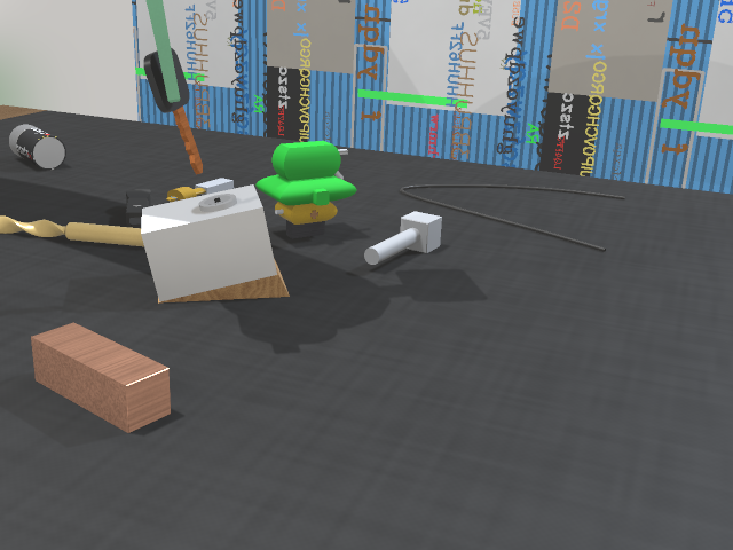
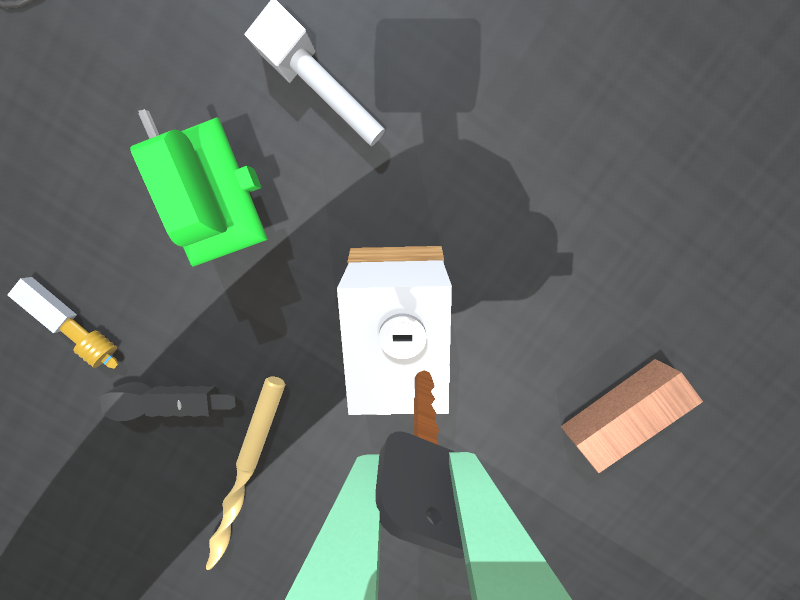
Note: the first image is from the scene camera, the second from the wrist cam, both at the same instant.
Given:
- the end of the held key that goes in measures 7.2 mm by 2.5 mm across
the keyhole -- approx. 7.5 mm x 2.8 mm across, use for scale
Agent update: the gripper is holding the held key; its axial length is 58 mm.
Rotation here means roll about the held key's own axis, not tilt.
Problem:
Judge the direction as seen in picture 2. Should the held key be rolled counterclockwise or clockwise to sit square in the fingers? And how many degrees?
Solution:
Counterclockwise, 28 degrees
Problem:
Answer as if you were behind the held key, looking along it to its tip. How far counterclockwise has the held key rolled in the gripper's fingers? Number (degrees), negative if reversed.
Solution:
-28
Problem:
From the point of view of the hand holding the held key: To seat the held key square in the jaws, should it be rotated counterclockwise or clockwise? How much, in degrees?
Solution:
Counterclockwise, 28 degrees
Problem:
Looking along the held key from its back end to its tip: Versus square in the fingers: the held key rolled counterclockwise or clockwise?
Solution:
Clockwise
